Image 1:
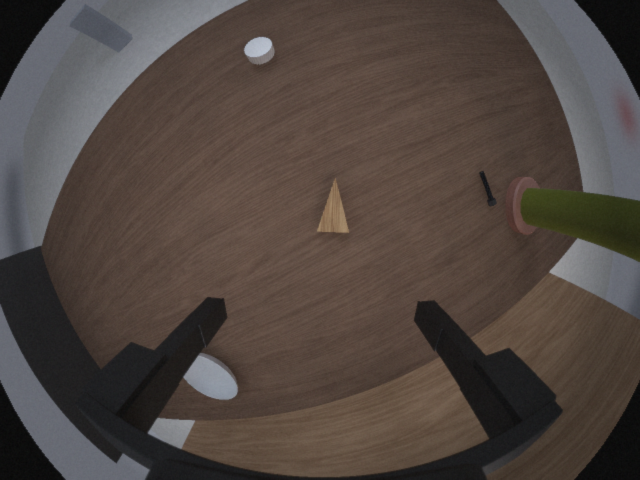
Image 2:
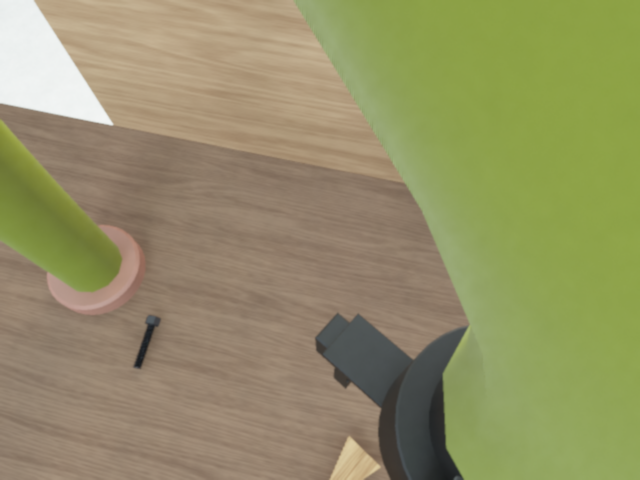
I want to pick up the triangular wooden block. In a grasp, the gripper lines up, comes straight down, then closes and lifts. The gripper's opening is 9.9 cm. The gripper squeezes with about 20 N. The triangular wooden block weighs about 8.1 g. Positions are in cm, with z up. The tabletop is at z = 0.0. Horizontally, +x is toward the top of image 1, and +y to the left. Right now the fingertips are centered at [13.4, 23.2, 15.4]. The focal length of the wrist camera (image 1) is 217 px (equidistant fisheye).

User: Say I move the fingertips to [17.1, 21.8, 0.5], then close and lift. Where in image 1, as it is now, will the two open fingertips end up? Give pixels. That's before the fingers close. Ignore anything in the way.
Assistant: [289, 211] and [377, 213]

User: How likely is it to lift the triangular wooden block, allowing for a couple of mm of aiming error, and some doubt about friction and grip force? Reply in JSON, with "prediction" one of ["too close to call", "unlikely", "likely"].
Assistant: {"prediction": "likely"}
